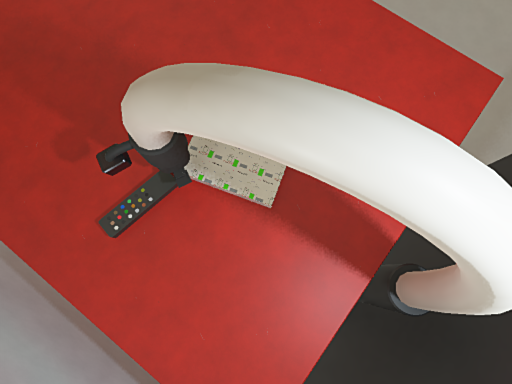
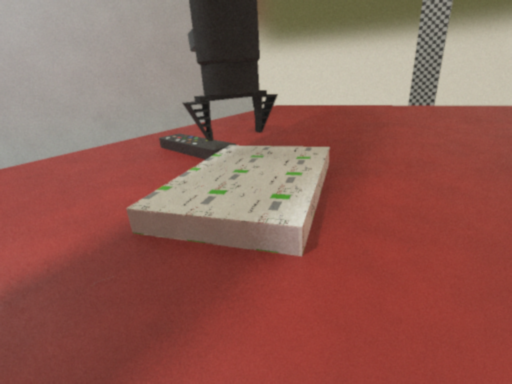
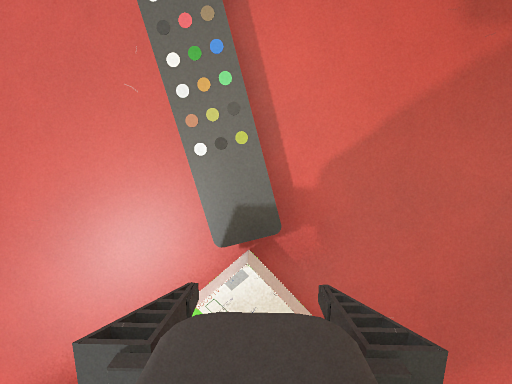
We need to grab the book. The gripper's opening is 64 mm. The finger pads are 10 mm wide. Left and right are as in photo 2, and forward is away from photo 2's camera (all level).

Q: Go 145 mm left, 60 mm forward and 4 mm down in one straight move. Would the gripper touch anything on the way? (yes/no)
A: no
